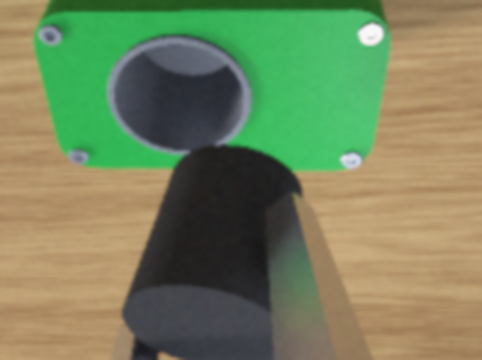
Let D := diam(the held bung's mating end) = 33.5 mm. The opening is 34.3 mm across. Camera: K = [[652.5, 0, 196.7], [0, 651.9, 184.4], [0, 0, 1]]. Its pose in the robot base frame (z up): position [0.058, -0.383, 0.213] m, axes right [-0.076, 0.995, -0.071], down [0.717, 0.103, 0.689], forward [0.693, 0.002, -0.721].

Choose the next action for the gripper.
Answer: Swing the held bung's rear end 7° right and 8° toward the camera, pivoting on its leading end. Move the held bung 0.0163 m left and 0.0052 m toward the camera. Then push it straight in.
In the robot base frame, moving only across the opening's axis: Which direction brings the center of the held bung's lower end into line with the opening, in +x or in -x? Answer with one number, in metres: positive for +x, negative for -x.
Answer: -0.0049
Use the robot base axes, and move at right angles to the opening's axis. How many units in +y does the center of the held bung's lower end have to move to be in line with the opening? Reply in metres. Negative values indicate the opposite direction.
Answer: -0.0164
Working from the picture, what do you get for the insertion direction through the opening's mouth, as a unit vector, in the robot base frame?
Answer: [0.00, 0.00, -1.00]
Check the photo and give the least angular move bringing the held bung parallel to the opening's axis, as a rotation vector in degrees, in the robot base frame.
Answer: [-7, -8, 0]
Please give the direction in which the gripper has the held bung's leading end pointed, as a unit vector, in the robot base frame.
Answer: [-0.14, 0.12, -0.98]
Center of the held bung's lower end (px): (236, 189)
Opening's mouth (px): (178, 101)
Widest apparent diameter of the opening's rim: 131 px
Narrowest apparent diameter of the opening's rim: 105 px
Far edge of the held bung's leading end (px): (231, 227)
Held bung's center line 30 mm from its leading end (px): (212, 299)
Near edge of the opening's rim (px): (181, 44)
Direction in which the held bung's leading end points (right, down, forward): [0.20, -0.77, 0.61]
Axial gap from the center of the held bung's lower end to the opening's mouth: 0.0259 m
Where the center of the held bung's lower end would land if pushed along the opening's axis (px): (239, 122)
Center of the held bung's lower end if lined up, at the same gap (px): (168, 167)
